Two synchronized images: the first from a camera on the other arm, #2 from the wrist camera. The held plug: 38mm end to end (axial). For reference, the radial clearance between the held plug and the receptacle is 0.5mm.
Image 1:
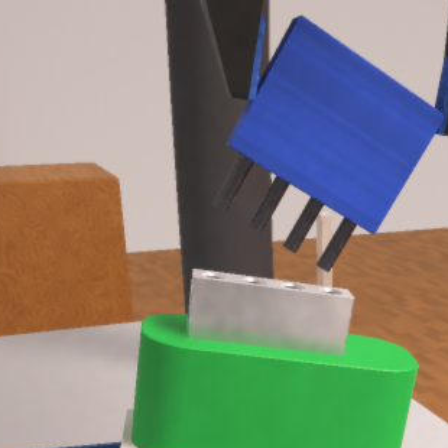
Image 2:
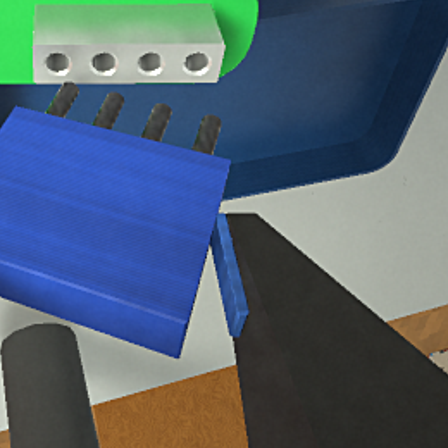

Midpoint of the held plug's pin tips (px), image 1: [272, 239]
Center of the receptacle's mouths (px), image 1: [273, 283]
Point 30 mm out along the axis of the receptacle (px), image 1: [296, 129]
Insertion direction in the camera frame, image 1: [-0.17, 0.93, 0.34]
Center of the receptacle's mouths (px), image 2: [127, 64]
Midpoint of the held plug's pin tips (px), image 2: [138, 104]
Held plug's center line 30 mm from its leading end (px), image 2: [73, 248]
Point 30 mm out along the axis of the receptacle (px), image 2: [144, 200]
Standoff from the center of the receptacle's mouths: 8.5 mm
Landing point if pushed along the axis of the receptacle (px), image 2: [134, 72]
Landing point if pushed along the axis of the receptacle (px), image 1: [266, 280]
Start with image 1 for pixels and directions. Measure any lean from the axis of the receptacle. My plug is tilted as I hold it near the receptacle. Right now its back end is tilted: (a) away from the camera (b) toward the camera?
a
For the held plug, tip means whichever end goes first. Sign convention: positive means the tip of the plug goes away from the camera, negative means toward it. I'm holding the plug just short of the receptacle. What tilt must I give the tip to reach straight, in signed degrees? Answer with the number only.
3
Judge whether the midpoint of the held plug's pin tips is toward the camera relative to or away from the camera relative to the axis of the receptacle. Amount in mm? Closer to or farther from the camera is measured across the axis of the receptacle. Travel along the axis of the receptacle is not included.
Away, 1.6 mm
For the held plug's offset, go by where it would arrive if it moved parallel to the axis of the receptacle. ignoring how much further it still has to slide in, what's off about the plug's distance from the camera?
it's too far
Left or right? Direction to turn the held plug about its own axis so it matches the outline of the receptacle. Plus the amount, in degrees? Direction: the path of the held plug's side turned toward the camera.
Left, 2°
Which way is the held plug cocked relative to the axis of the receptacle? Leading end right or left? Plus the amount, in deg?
Left, 22°
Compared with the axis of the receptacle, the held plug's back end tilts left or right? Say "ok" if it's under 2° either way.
Right
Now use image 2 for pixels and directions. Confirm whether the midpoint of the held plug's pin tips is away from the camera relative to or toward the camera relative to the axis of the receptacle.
Away
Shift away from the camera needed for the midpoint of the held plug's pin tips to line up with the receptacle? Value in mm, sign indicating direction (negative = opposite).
-2.0
